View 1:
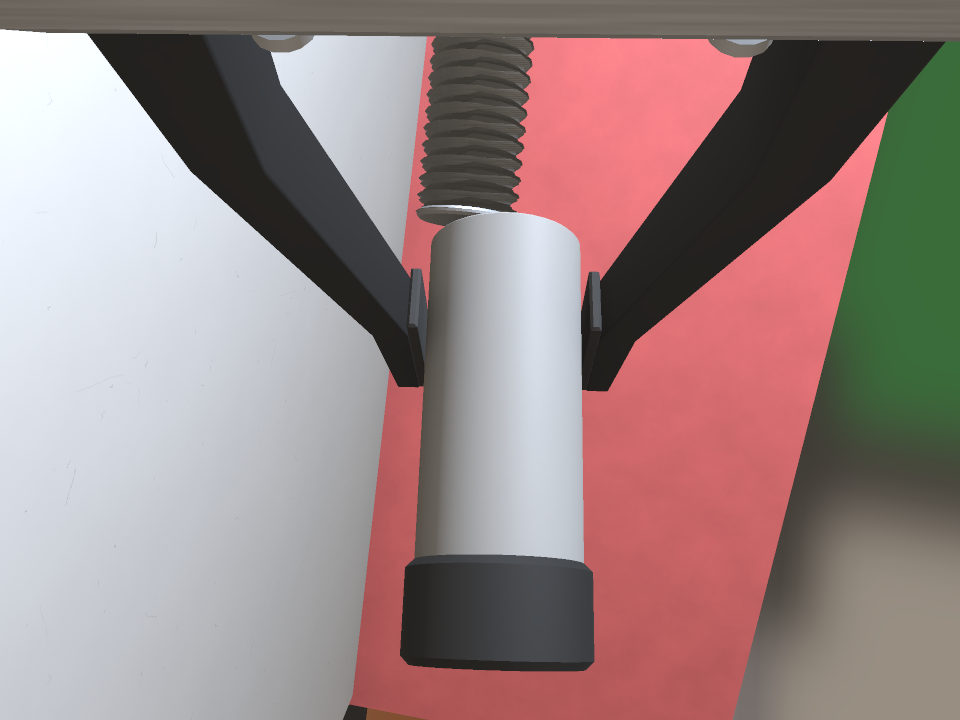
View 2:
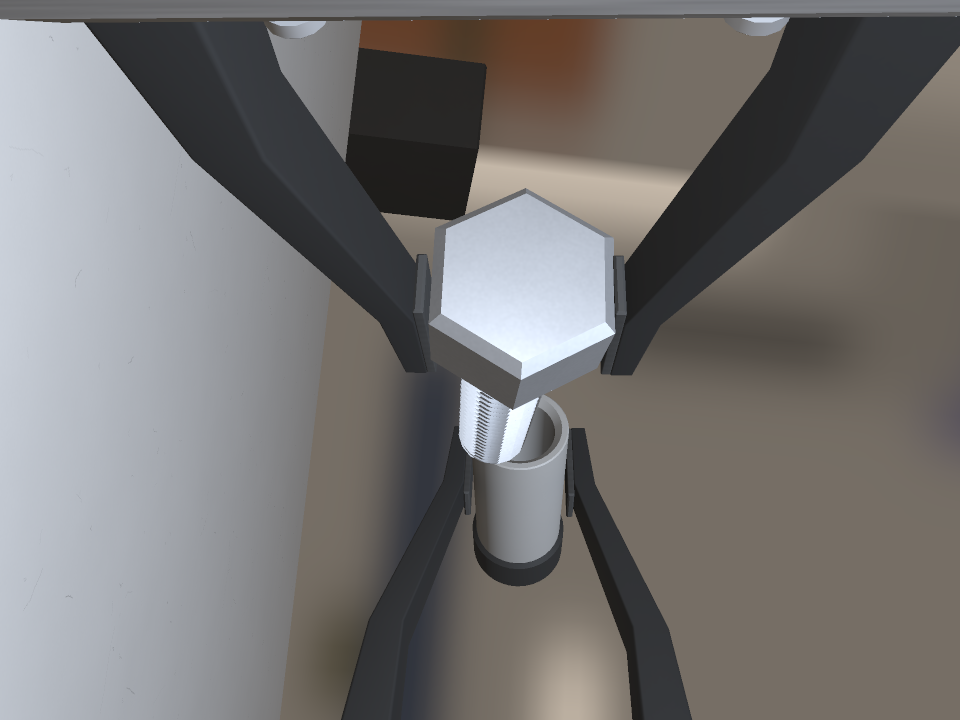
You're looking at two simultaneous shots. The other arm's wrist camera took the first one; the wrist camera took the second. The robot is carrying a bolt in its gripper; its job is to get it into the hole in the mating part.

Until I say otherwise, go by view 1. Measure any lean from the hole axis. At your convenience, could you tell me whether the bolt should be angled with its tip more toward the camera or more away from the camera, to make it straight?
Toward
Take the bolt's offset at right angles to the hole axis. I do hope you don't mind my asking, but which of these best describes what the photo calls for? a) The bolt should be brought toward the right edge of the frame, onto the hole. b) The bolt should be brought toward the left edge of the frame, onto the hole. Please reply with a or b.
a
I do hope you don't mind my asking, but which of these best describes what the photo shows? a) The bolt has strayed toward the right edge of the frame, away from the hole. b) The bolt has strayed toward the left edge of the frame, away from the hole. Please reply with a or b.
b
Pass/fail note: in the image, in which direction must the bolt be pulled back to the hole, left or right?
Right
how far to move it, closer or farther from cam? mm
farther, 3.8 mm
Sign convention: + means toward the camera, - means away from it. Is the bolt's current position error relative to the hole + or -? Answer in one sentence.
The error is +.
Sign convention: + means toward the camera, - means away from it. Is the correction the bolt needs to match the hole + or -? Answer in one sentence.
The correction is -.
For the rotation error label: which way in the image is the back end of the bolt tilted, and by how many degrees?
Right, 4°
